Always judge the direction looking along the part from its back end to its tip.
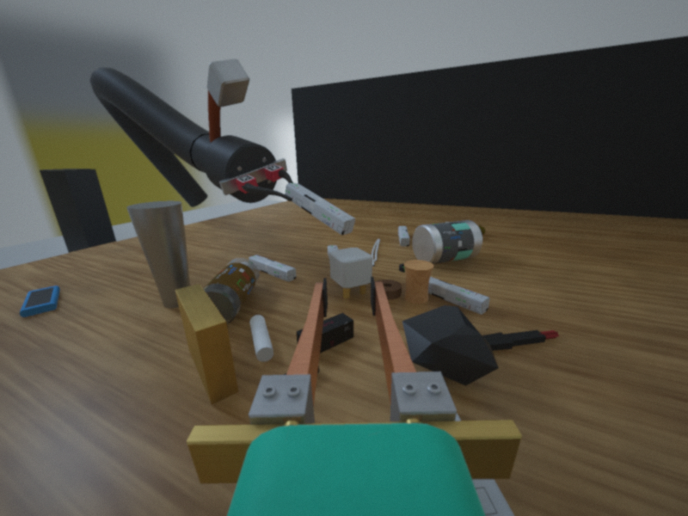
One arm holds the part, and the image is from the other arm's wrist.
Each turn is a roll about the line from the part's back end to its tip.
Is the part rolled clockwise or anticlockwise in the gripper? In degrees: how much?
16 deg anticlockwise
